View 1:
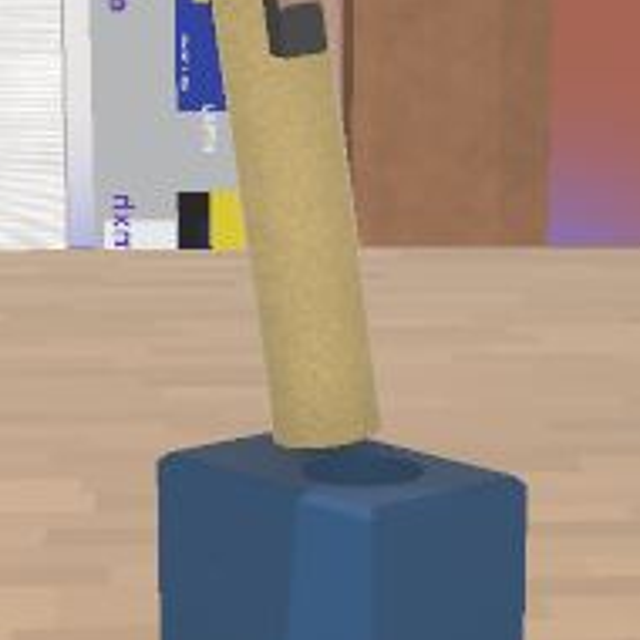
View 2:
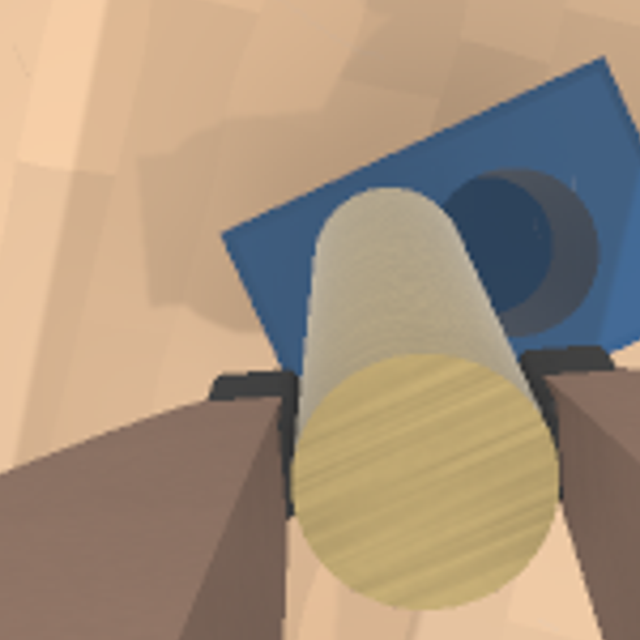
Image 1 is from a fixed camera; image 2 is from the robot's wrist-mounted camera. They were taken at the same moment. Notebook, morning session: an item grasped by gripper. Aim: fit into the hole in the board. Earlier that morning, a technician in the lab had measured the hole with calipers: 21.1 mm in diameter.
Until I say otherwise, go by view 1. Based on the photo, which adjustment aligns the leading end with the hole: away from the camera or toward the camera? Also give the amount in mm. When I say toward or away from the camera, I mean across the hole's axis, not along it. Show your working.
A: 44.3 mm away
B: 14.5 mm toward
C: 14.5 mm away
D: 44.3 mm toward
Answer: Leading end at (327, 432), hole at (362, 470)
Gap along the axis ≈ 3.0 mm
Pushed straight in, it lands at (327, 449)
Its miss has a component of 20.6 px away from the camera
Scale that way ≈ 1.42 px/mm
Offset = 20.6 / 1.42 = 14.5 mm
=> B

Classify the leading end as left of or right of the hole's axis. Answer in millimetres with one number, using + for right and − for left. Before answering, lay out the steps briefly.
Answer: Leading end at (327, 432), hole at (362, 470)
Gap along the axis ≈ 3.0 mm
Pushed straight in, it lands at (327, 449)
Its miss has a component of 34.4 px left
Scale that way ≈ 6.09 px/mm
Offset = 34.4 / 6.09 = 5.6 mm
=> -5.6

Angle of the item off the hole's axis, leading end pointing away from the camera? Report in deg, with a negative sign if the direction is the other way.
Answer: +3

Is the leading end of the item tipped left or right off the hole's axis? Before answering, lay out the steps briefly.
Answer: Leading end at (327, 432)
50 mm back along its center line: (287, 135)
If it were straight, that would be at (328, 131)
The difference has a component of 40.6 px left
At about 6.2 px/mm, that's 40.6 / 6.2 = 6.5 mm
Its back end leans asin(6.5 / 50) = 7° that way, so its leading end points right
=> Right
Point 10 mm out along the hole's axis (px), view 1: (362, 409)
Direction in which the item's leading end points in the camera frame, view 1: [0.12, 0.95, 0.30]
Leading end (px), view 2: (388, 261)
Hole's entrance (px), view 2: (513, 252)
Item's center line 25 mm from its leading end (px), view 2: (395, 300)
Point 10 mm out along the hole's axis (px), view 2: (522, 254)
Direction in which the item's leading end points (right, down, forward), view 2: [0.05, -0.19, 0.98]
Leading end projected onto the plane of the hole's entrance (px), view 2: (388, 260)

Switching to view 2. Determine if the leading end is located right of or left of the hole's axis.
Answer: Left

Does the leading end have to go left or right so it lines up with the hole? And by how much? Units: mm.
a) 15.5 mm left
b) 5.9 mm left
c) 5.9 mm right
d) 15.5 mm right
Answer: d
